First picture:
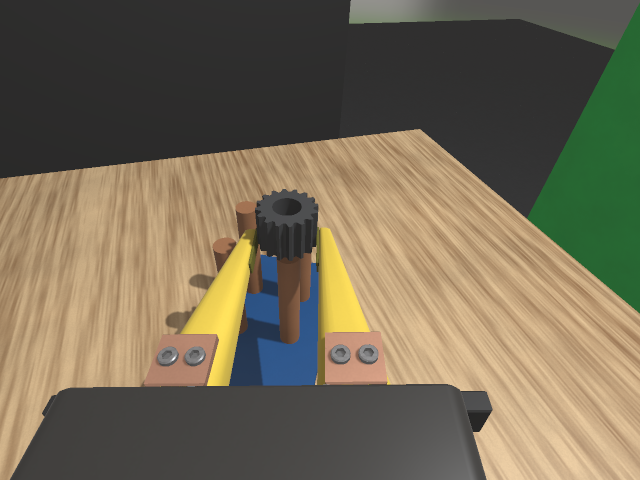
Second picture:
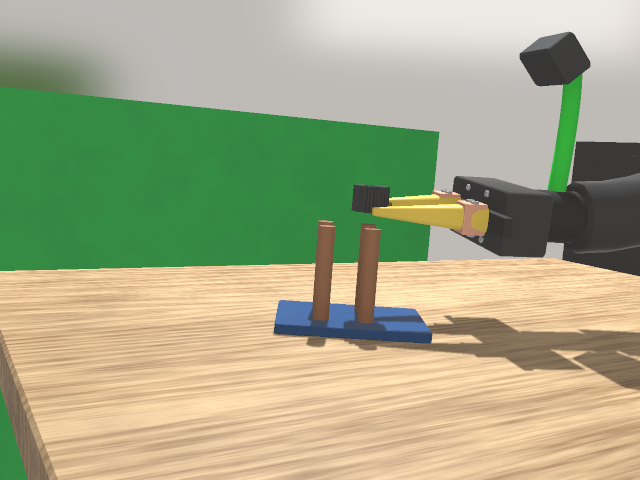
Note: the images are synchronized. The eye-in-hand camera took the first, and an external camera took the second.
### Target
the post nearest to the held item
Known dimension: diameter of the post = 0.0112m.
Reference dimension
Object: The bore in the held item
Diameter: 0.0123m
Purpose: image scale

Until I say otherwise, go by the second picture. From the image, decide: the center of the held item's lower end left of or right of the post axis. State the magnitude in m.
0.000 m
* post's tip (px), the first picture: (288, 255)
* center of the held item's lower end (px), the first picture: (287, 240)
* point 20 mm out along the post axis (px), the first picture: (288, 222)
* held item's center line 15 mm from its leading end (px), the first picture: (287, 214)
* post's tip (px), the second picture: (368, 224)
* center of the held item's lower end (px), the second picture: (369, 211)
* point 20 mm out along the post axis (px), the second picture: (370, 197)
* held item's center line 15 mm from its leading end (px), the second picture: (371, 191)
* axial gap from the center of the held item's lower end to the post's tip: 0.009 m
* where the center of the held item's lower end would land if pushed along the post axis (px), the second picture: (368, 224)
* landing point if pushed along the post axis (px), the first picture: (287, 255)
